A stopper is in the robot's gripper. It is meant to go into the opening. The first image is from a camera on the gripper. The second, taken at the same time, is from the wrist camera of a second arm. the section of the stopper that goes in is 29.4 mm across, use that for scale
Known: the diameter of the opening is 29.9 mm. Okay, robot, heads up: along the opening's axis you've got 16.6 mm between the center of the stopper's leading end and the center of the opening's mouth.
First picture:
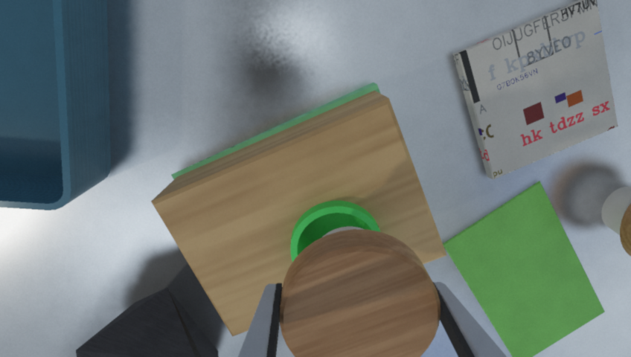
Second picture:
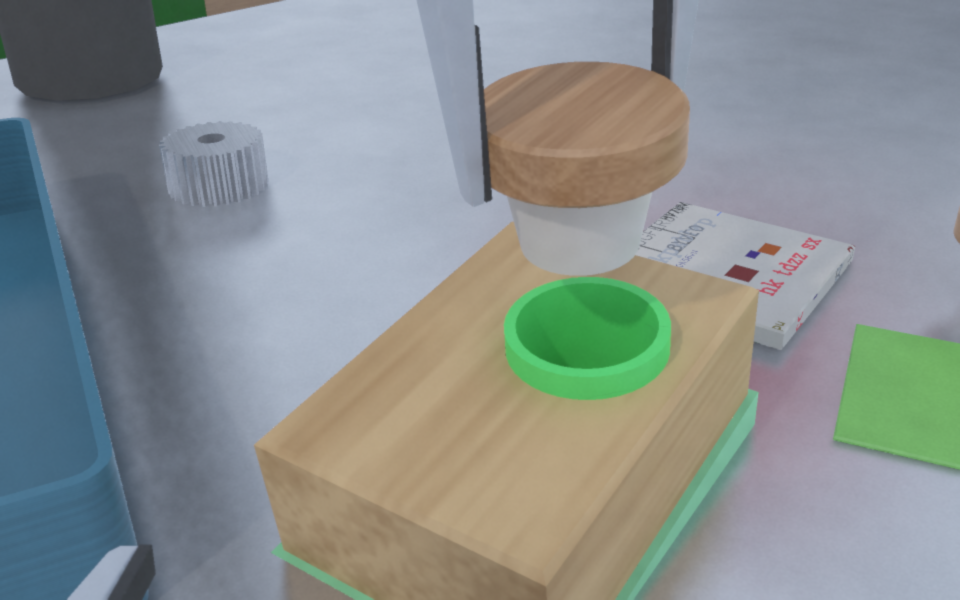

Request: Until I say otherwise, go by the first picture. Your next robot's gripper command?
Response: Shift the stopper 3.2 mm left and 4.5 mm away from the camera. Then slide it straight in.
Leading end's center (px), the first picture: (348, 260)
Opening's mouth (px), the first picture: (337, 249)
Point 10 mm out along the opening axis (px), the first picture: (339, 263)
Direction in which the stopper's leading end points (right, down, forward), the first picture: [-0.01, -0.31, 0.95]
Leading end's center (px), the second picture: (579, 242)
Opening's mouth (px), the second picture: (586, 323)
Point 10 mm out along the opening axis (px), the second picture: (586, 284)
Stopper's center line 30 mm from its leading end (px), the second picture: (577, 106)
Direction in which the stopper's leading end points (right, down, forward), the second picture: [0.08, 0.82, 0.57]
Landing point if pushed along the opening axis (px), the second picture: (581, 308)
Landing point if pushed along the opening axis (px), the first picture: (343, 237)
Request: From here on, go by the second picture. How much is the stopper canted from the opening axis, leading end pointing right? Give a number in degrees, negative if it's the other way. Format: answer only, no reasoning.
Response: 0.0
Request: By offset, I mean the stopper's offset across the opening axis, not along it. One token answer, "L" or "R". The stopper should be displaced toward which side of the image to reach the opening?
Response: R
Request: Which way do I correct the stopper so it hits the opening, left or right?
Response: right
